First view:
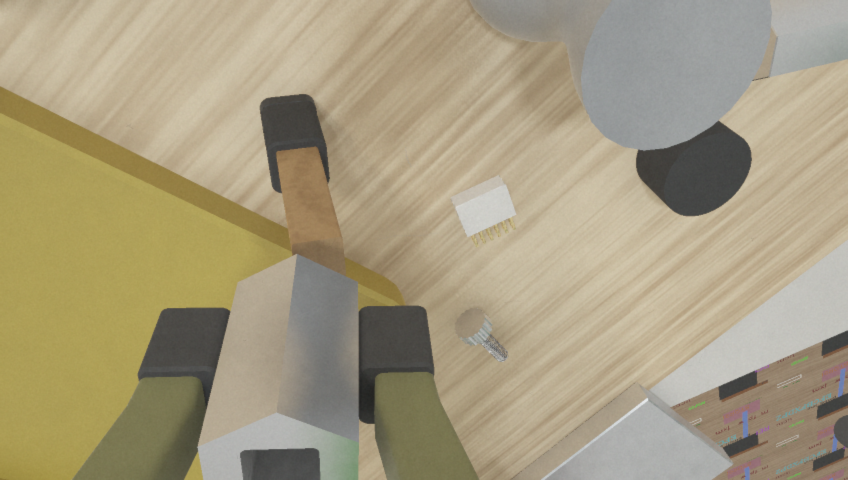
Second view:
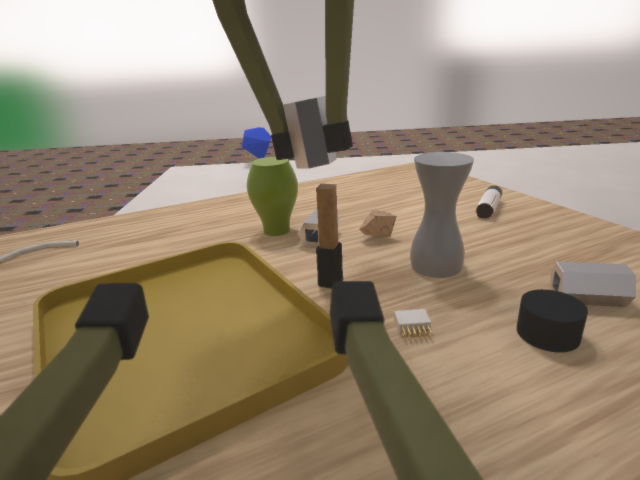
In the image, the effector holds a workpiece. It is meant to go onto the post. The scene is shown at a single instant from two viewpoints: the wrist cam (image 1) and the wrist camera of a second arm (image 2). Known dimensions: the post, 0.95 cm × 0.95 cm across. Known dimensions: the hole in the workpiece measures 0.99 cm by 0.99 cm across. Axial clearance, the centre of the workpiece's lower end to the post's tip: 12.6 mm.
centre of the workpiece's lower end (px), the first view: [299, 308]
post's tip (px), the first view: [319, 260]
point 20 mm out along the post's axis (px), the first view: [334, 332]
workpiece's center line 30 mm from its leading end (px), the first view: [284, 447]
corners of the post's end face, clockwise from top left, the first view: [290, 244], [342, 236], [346, 276], [296, 284]
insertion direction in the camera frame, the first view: [-0.25, -0.56, 0.79]
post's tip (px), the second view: [326, 186]
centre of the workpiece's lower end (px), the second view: [316, 164]
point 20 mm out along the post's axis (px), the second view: [324, 151]
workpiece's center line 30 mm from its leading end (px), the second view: [305, 108]
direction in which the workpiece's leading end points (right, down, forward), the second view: [0.19, 0.93, 0.32]
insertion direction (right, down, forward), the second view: [0.05, 0.91, 0.41]
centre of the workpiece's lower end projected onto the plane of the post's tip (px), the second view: [318, 185]
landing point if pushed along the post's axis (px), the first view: [292, 264]
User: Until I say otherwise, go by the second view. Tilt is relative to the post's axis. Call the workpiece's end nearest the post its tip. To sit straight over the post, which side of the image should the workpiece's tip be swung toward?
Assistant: Left
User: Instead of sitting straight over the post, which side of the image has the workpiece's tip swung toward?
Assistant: Right
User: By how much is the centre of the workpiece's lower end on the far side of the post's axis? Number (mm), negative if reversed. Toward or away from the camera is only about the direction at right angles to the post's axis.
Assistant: 2
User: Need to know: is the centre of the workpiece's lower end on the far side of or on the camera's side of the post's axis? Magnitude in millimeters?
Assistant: far side, 2 mm
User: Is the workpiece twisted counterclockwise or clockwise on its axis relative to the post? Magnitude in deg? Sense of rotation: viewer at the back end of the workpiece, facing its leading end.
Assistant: clockwise, 4°
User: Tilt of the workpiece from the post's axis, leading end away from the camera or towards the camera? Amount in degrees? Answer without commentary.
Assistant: towards, 5°
